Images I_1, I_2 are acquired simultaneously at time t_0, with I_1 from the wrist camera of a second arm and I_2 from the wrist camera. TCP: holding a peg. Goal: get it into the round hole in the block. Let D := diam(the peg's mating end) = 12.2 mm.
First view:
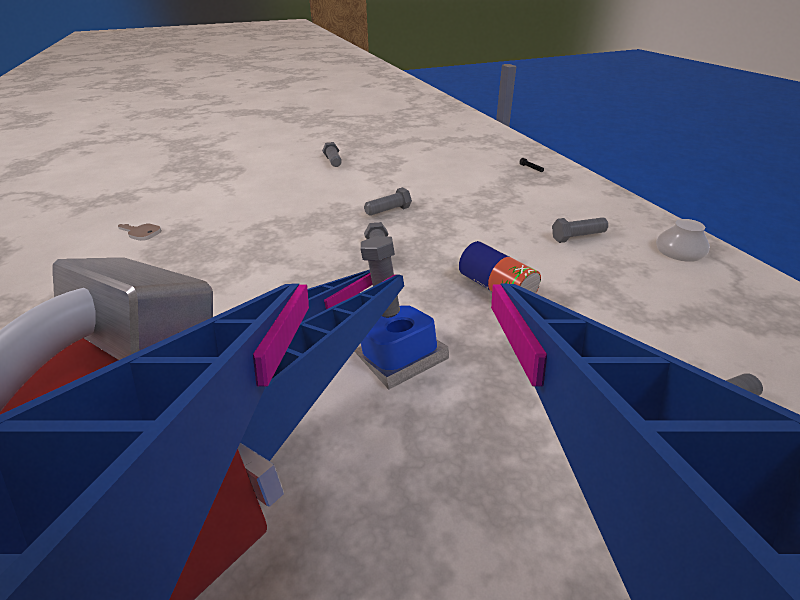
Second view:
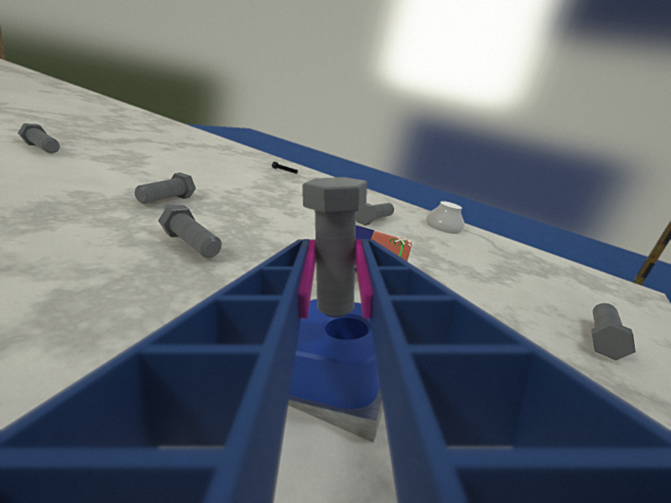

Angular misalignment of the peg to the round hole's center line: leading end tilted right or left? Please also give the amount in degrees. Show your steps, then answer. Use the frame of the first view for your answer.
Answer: Leading end at x=389, y=314
30 mm back along its center line: x=380, y=263
If it were straight, that would be at x=381, y=263
The difference has a component of 0.7 px left
At about 1.92 px/mm, that's 0.7 / 1.92 = 0.4 mm
Its tail end leans asin(0.4 / 30) = 1° that way, so its leading end points right
Final answer: Right, 1°
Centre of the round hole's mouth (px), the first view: x=399, y=324
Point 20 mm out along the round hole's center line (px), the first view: x=394, y=292
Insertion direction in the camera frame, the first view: [0.14, 0.89, 0.44]
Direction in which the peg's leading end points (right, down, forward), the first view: [0.15, 0.88, 0.44]
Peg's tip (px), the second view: x=335, y=310
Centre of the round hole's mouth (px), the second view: x=346, y=325
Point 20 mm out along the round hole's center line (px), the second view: x=347, y=271
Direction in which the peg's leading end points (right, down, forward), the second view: [0.00, 0.94, 0.35]
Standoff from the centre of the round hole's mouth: 7.1 mm
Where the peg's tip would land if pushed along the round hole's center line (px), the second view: x=335, y=329
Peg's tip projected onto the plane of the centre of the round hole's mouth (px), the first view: x=391, y=325
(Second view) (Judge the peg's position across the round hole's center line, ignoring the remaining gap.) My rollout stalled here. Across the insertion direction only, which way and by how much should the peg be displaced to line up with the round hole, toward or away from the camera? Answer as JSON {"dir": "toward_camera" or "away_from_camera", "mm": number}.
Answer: {"dir": "away_from_camera", "mm": 2.5}
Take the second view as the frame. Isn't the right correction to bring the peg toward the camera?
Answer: No
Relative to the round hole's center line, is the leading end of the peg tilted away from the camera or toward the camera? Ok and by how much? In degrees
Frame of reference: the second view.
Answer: Away, 1°
